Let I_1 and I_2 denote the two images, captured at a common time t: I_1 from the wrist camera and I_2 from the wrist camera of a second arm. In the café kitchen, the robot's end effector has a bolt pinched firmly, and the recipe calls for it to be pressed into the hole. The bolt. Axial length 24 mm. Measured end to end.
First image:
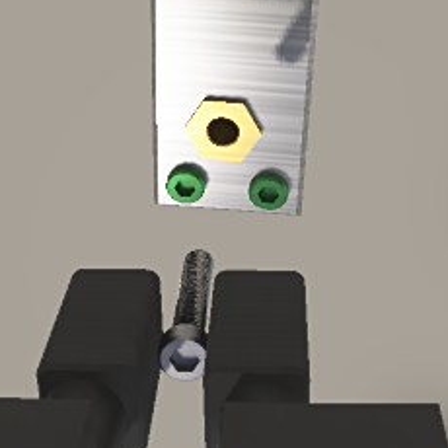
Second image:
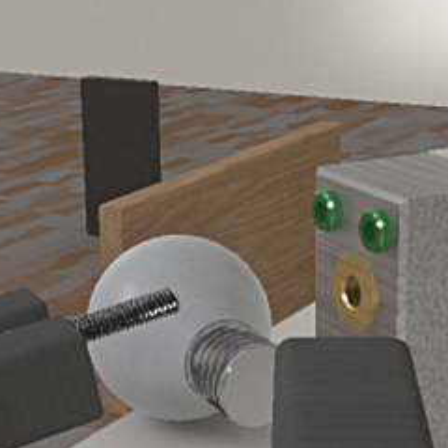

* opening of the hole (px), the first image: [222, 132]
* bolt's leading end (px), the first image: [198, 261]
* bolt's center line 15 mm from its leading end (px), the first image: [190, 319]
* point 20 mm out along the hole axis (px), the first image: [207, 205]
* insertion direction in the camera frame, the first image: [0.07, -0.61, 0.79]
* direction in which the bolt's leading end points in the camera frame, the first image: [0.01, -0.46, 0.89]
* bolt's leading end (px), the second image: [174, 299]
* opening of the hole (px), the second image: [351, 292]
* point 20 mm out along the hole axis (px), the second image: [229, 312]
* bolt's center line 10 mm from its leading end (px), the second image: [107, 321]
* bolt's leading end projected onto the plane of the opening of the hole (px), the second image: [351, 270]
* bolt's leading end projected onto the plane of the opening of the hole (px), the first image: [222, 150]

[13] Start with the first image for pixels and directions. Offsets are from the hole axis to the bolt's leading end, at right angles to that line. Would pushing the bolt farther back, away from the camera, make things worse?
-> Yes

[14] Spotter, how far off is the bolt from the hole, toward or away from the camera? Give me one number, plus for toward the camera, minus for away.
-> -3 mm

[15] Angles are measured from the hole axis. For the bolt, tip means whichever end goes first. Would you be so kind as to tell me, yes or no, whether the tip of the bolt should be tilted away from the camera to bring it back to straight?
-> No
